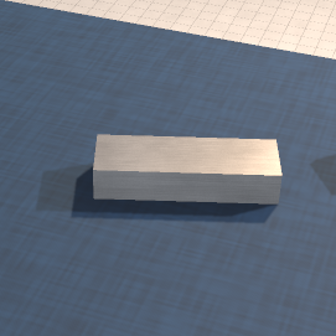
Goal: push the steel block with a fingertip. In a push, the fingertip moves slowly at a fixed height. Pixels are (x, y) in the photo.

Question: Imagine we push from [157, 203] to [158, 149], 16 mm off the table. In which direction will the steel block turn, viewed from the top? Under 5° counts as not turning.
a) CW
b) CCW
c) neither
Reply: a
